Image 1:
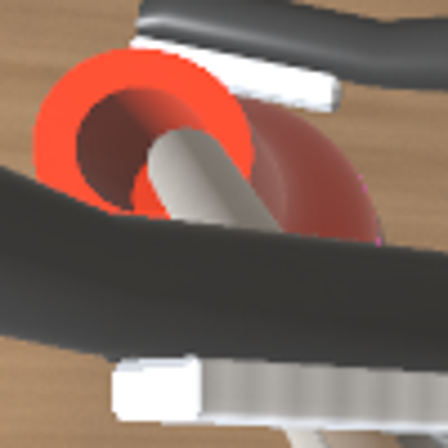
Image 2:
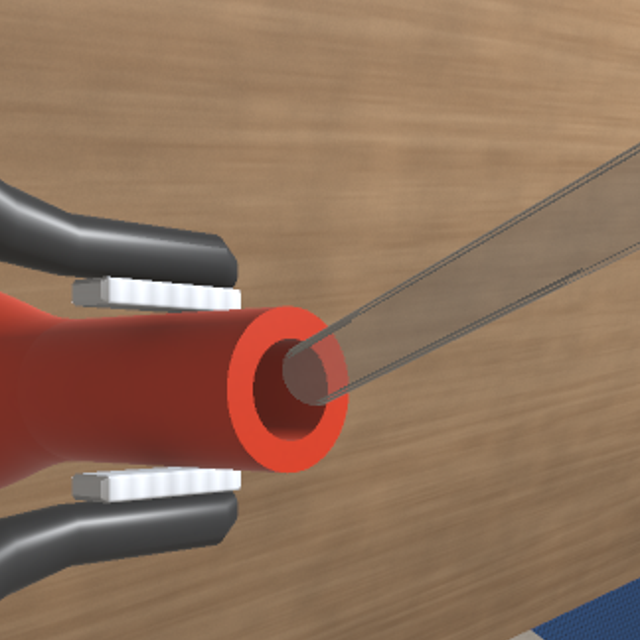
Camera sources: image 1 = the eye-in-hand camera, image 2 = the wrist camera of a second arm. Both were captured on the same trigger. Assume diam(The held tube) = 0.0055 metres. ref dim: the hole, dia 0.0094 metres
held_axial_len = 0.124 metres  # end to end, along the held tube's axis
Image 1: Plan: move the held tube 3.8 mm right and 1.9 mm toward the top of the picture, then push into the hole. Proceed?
No. That move goes the wrong way. Tilt the held tube's tail end 12° left and 17° toward the top of the picture, pivoting on its tip. Shift the held tube 3.8 mm left and 1.9 mm toward the top of the picture. Then guide it straight in.
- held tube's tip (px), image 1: (188, 166)
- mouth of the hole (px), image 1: (143, 150)
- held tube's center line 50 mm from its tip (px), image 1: (288, 327)
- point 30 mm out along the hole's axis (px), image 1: (77, 82)
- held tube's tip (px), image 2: (311, 374)
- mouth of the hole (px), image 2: (291, 389)
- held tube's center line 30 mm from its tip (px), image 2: (542, 249)
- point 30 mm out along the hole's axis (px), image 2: (575, 388)
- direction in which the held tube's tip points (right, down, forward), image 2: [-0.64, 0.26, 0.73]
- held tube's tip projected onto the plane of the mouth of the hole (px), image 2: (257, 374)
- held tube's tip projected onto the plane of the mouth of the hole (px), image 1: (198, 178)
